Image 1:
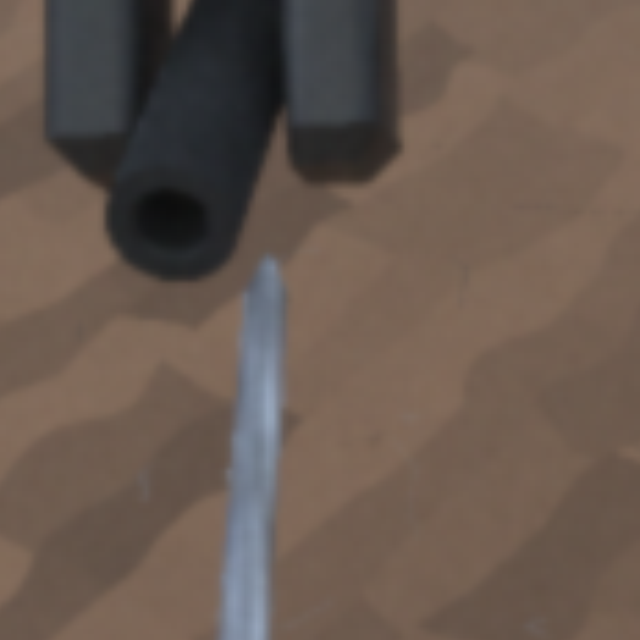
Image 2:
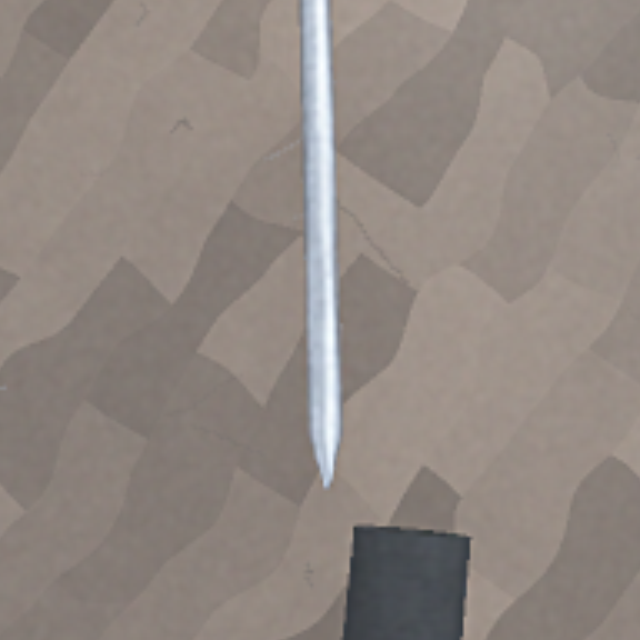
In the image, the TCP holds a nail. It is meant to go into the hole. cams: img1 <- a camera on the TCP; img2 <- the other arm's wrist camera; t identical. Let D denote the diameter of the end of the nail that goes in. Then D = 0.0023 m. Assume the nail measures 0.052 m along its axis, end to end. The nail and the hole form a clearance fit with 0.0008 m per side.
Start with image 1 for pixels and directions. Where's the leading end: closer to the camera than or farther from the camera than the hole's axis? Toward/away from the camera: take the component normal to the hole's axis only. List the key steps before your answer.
Image 1: leading end at (268, 256), hole at (171, 225)
Image 2: leading end at (327, 488), hole at (412, 531)
Let g be the gap along the axis, d the offset away from image 1's camera, and s the offset to the right in image 1
s ≈ 5.6 mm
In image 1 it looks -0.3 mm out along the axis: 0.6 g + 0.8 d - 0.02 s = -0.3
In image 2 it looks 2.2 mm out along the axis: 1.0 g + 0.05 d + 0.02 s = 2.2
Solving: g = 2.2 mm, d = -1.9 mm
Answer: Closer
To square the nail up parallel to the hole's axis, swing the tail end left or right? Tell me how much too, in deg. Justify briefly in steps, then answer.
Leading end at (268, 256)
20 mm back along its center line: (252, 511)
If it were straight, that would be at (191, 503)
The difference has a component of 59.5 px right
At about 21.39 px/mm, that's 59.5 / 21.39 = 2.8 mm
Its tail end leans asin(2.8 / 20) = 8° that way, so its leading end points left
Answer: Left, 8°
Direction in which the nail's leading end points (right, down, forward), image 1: [0.03, -0.42, 0.91]
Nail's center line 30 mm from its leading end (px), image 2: (316, 43)
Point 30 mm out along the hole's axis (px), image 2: (455, 77)
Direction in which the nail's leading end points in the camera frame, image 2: [0.05, 0.96, -0.28]
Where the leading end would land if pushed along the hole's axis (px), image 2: (323, 522)
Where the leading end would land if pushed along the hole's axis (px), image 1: (275, 233)
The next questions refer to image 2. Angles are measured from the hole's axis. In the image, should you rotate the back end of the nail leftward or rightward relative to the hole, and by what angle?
Rightward, 8°
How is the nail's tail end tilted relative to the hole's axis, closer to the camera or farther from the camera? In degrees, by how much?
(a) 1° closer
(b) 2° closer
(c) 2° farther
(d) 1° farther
c
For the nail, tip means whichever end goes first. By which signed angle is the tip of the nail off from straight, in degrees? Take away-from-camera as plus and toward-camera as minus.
-2°
